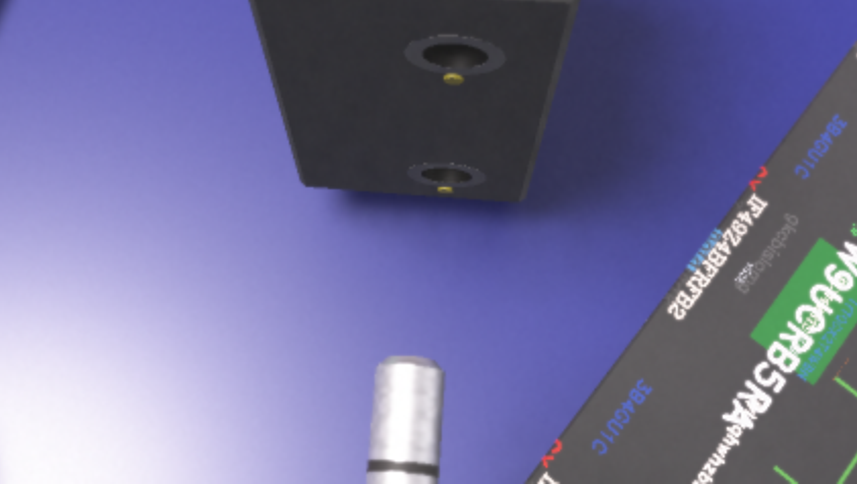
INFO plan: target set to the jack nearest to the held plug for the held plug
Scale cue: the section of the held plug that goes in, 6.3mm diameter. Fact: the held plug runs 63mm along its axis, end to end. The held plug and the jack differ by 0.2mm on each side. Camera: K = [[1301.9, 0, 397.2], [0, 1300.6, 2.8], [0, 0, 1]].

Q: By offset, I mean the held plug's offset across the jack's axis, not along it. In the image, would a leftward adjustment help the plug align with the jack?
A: No
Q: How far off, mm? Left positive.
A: 2.2 mm
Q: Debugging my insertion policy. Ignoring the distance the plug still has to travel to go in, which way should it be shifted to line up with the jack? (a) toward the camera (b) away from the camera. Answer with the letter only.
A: b
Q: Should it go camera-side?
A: No.
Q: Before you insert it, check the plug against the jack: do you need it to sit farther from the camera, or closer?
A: Farther
